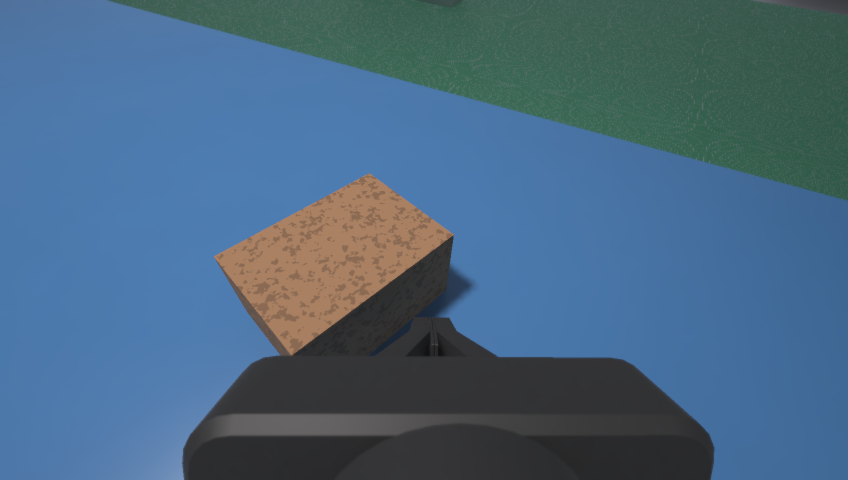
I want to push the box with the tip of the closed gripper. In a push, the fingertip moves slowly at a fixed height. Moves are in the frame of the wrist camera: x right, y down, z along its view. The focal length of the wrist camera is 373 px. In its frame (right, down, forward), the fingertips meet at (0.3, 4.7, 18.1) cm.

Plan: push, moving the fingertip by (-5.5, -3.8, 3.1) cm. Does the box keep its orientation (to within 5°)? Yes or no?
Yes
